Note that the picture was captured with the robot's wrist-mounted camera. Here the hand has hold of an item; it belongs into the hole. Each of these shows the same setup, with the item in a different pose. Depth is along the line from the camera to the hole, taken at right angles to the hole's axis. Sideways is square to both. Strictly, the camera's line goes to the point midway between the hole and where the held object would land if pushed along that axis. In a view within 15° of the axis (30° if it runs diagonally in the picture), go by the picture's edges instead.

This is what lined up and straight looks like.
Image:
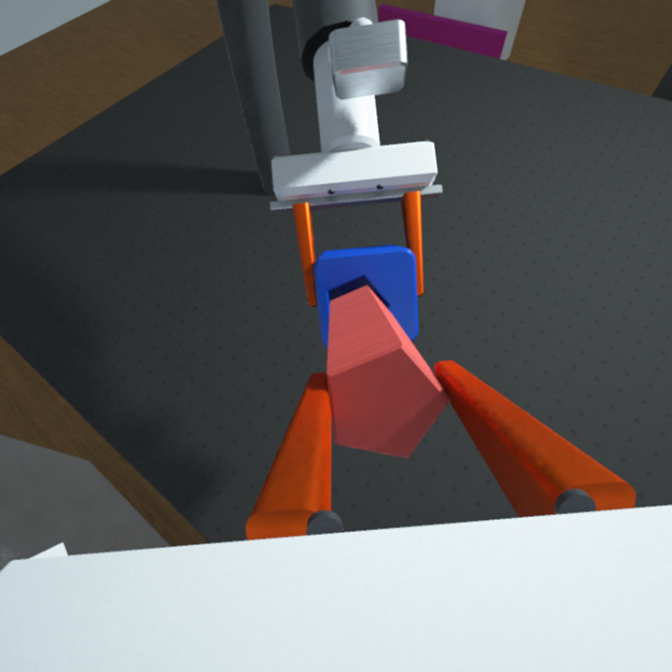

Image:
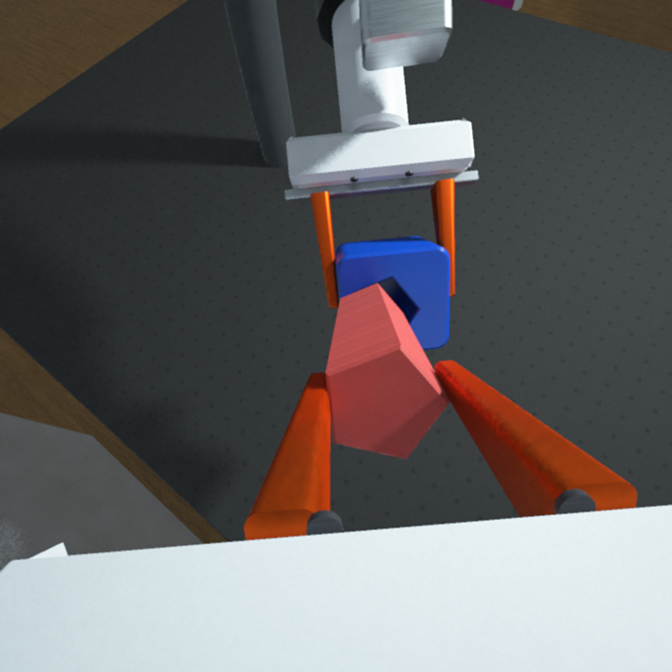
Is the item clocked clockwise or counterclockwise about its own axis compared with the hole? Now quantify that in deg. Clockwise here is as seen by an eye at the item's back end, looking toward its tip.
0 degrees

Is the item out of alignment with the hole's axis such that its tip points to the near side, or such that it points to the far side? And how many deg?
5 degrees to the far side
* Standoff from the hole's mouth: 4.5 mm

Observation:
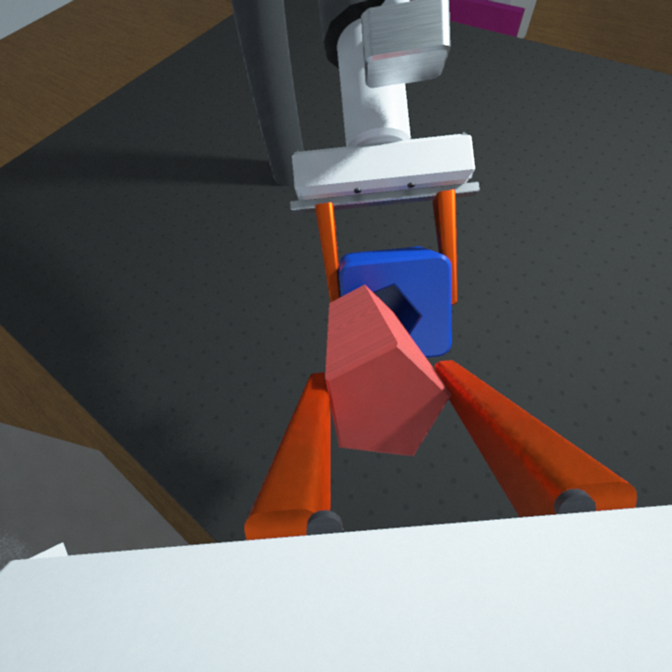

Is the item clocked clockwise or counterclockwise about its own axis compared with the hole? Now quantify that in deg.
5 degrees counterclockwise

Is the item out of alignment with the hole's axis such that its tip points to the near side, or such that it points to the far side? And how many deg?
2 degrees to the far side
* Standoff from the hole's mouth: 5.8 mm

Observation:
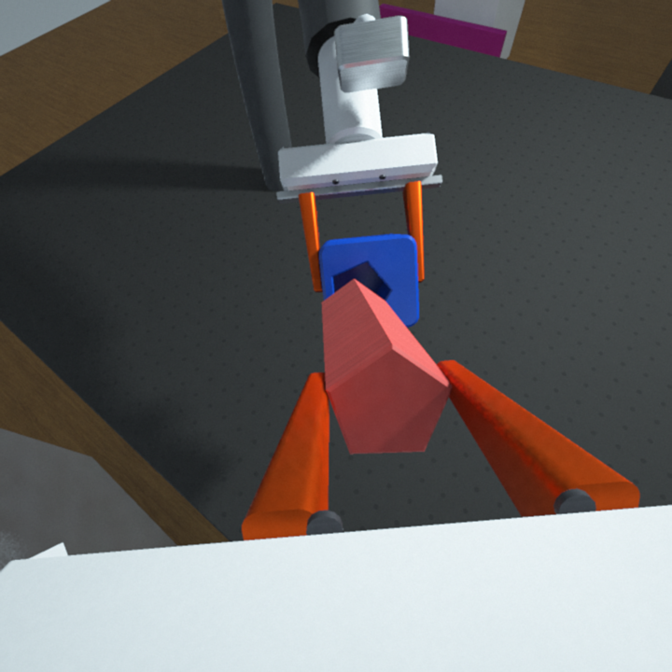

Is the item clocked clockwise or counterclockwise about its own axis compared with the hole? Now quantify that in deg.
13 degrees counterclockwise

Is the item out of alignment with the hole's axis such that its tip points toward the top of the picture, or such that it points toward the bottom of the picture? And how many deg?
2 degrees up

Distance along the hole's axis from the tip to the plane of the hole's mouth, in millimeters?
Unclear from nearly end-on: roughly 20 to 47 mm. A look from the side would help.

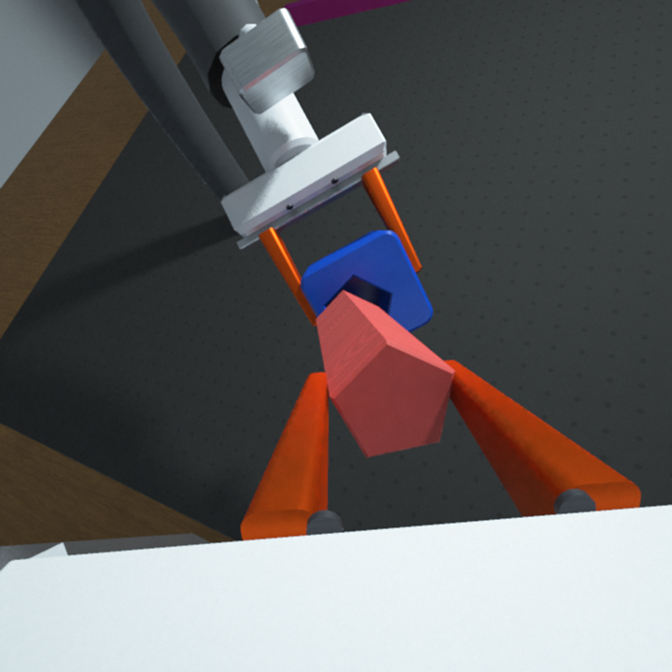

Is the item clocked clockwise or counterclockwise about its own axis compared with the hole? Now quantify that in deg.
0 degrees

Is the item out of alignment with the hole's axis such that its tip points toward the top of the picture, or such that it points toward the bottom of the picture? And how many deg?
2 degrees down

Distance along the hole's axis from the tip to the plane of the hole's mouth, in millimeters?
Unclear from nearly end-on: roughly 0 to 17 mm. A look from the side would help.

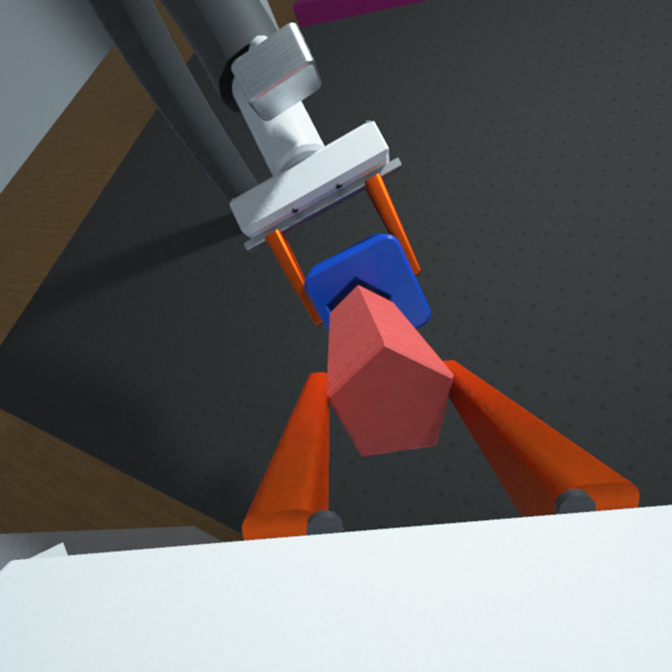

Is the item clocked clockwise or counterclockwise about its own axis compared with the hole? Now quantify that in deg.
0 degrees

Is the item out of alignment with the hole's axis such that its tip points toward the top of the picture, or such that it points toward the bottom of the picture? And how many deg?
0 degrees

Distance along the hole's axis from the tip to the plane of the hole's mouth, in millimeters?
Unclear from nearly end-on: roughly 2 to 27 mm. A look from the side would help.

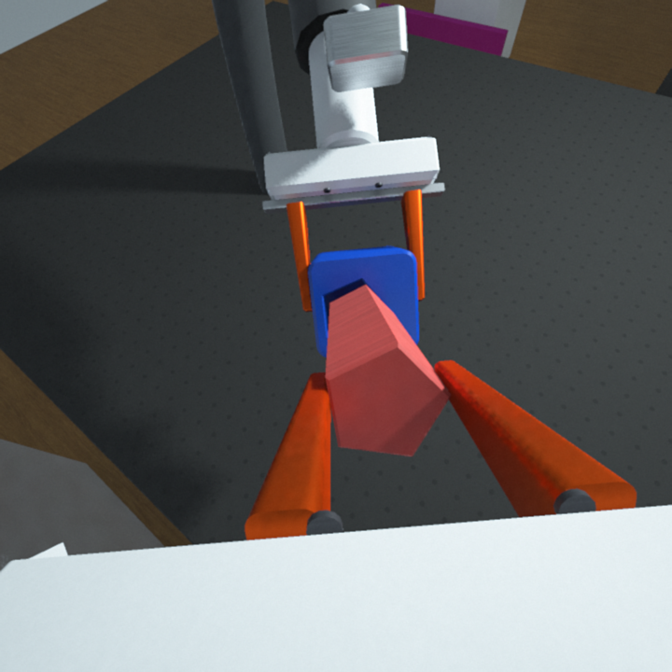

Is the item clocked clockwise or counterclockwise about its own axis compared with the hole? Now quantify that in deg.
4 degrees counterclockwise

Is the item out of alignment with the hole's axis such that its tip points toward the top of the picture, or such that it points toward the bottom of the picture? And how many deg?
0 degrees

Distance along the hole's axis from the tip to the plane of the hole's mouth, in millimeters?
Unclear from nearly end-on: roughly 0 to 18 mm. A look from the side would help.

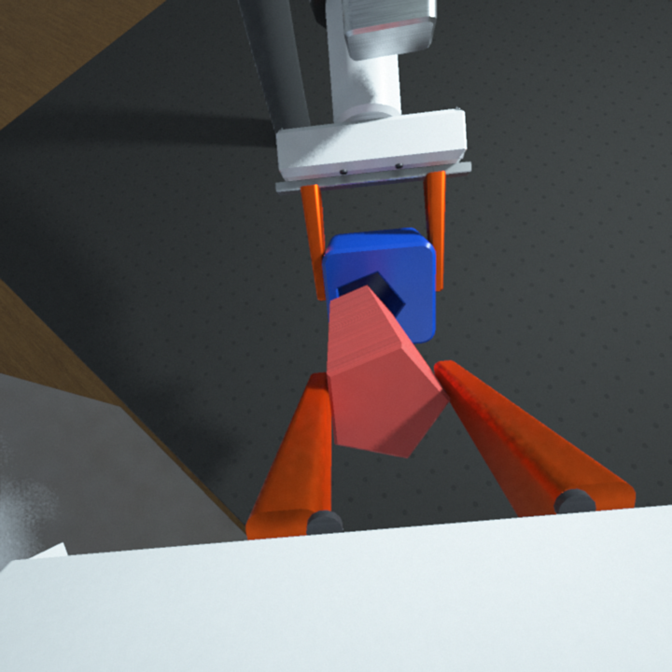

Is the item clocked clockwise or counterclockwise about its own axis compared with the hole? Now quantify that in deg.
0 degrees

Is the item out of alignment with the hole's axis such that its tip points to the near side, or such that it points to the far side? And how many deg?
8 degrees to the far side
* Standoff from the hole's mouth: 9.3 mm
